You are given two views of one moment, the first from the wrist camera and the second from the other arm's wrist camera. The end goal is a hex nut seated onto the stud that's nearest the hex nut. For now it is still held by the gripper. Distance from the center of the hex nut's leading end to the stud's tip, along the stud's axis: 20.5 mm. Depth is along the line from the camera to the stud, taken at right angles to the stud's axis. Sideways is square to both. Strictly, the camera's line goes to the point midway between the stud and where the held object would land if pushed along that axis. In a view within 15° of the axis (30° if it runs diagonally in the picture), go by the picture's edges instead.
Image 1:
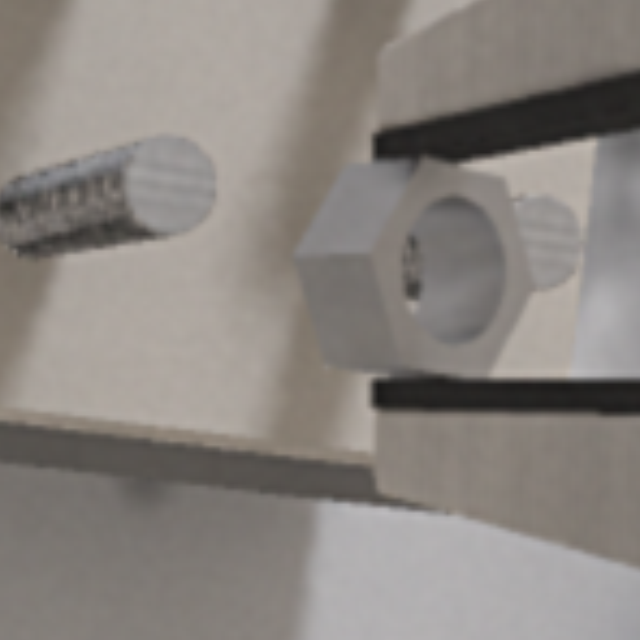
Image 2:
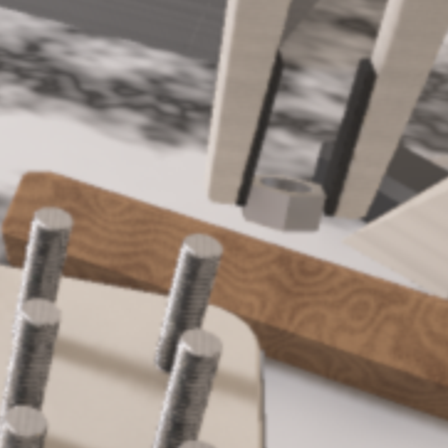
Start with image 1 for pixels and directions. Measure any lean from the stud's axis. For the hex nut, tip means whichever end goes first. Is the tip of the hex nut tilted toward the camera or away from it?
toward
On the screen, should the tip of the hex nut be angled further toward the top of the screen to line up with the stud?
No
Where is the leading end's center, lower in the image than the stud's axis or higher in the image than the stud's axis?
lower
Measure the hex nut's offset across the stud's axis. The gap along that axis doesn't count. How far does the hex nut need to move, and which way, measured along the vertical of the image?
6.3 mm toward the top
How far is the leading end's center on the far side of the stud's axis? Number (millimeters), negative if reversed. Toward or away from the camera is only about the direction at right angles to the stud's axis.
0.5
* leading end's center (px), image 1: [372, 273]
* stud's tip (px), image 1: [171, 184]
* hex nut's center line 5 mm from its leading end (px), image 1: [453, 270]
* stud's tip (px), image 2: [202, 341]
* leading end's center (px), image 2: [278, 221]
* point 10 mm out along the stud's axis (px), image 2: [217, 284]
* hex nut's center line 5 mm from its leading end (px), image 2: [285, 185]
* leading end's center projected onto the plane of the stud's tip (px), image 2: [244, 339]
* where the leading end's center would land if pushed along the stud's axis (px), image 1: [196, 291]
